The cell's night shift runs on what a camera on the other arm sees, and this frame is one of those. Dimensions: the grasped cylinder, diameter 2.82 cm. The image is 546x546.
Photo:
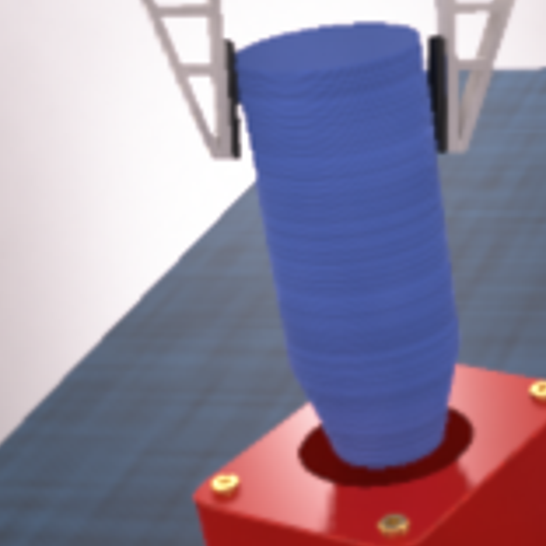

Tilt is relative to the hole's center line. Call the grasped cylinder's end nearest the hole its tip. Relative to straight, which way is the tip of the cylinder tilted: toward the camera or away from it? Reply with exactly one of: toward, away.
toward
